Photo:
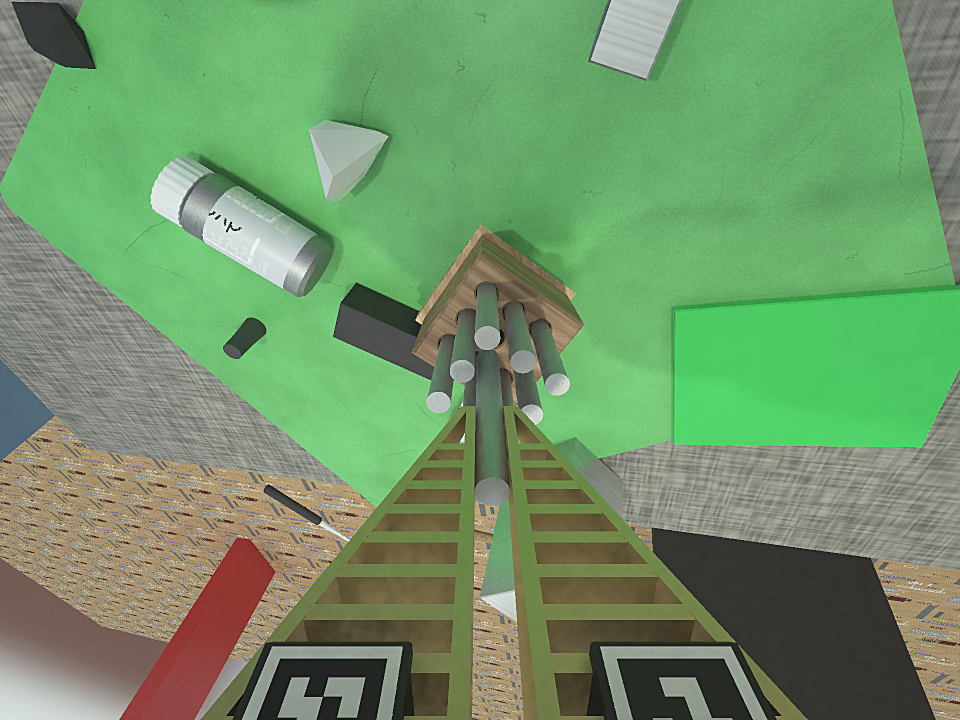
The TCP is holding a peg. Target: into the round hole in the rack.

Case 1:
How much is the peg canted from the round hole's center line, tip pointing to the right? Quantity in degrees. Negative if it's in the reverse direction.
0
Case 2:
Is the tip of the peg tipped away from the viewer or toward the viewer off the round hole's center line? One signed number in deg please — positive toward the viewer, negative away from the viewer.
1
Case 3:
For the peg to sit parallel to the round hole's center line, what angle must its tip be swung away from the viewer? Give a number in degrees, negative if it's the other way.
1
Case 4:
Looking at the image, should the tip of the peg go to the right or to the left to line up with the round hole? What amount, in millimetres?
2.7 mm right
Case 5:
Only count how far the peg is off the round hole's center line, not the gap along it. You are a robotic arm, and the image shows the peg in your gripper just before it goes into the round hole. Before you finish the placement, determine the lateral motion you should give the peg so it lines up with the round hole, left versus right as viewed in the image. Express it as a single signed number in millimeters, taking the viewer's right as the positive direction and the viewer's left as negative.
+2.7 mm
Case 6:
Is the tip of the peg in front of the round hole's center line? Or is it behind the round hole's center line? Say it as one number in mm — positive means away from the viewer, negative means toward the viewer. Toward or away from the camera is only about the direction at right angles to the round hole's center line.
-3.0
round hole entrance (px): (494, 337)
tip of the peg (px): (487, 358)
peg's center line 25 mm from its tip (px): (488, 394)
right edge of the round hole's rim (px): (504, 337)
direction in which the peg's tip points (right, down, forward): [0.00, -0.41, 0.91]
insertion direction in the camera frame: [0.01, -0.40, 0.92]
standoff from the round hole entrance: 26.8 mm
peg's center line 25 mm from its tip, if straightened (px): (488, 393)
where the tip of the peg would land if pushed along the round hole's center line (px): (487, 330)
